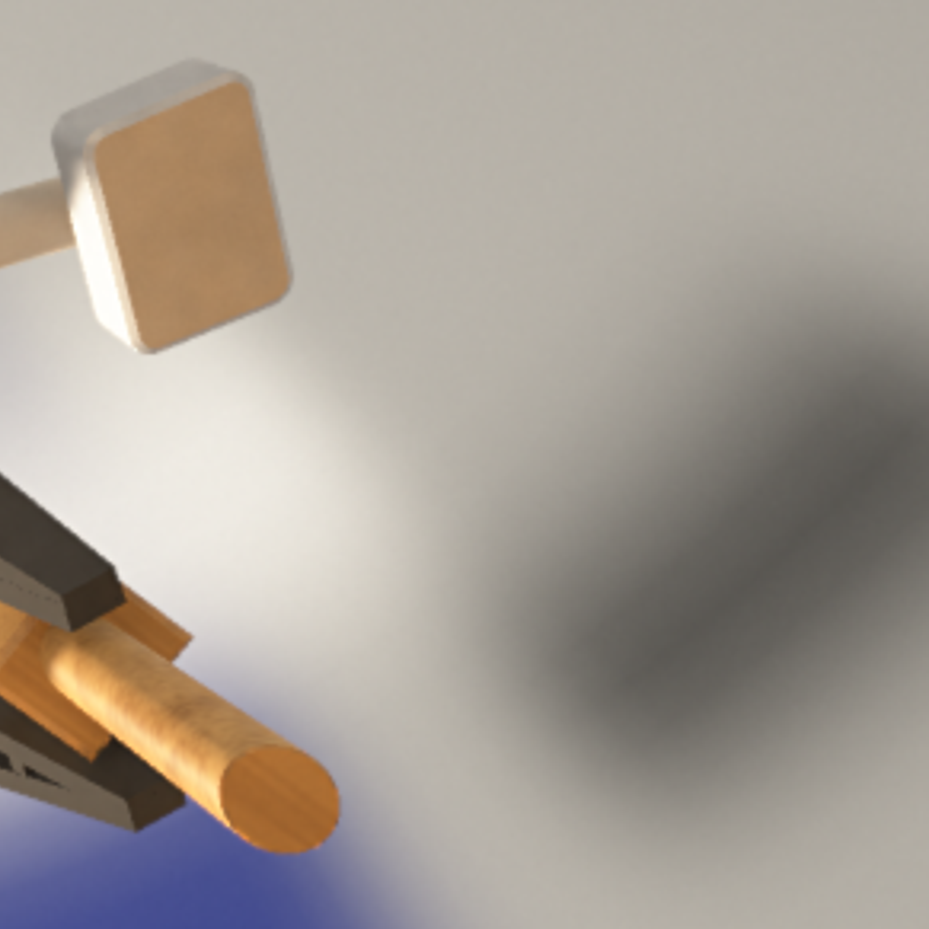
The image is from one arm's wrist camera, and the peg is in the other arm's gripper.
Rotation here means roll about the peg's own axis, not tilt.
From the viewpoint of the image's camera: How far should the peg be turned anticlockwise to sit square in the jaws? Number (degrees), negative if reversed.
-30
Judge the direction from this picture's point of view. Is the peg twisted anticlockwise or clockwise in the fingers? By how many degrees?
30 degrees anticlockwise
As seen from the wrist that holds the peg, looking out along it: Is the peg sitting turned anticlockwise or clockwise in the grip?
Clockwise
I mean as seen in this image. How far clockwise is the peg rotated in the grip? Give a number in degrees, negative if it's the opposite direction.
-30
